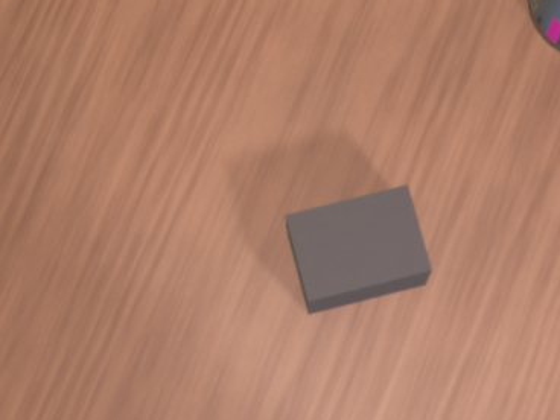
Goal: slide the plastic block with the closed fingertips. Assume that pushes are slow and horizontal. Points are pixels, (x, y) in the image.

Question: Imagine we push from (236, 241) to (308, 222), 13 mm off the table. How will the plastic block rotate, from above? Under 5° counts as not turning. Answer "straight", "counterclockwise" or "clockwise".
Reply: clockwise
